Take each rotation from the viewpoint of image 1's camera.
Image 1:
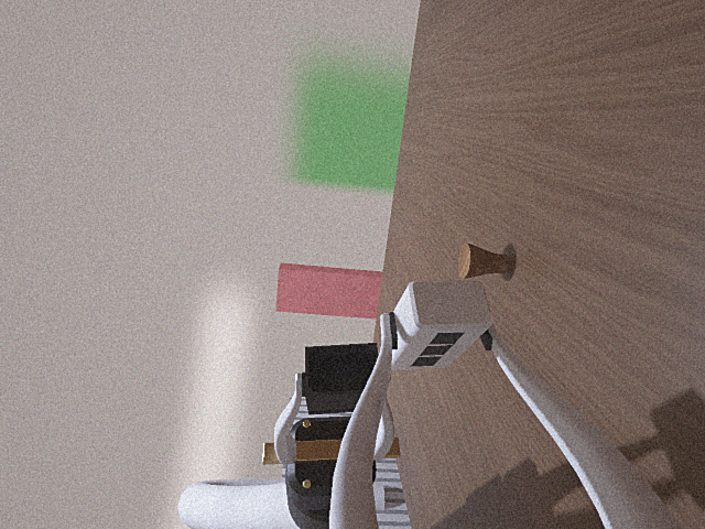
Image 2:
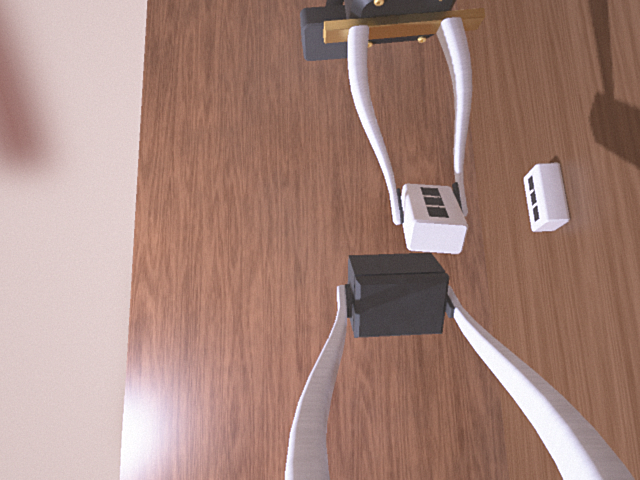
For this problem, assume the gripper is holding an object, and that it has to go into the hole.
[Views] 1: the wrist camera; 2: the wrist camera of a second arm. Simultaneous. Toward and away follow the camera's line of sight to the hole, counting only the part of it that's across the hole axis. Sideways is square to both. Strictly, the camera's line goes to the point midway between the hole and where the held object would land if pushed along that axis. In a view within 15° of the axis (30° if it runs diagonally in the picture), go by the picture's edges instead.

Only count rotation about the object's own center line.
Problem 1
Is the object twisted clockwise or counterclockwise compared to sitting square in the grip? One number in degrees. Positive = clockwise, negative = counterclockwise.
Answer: -6
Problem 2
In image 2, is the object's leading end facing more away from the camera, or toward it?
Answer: toward
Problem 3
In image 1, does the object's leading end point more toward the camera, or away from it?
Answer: away
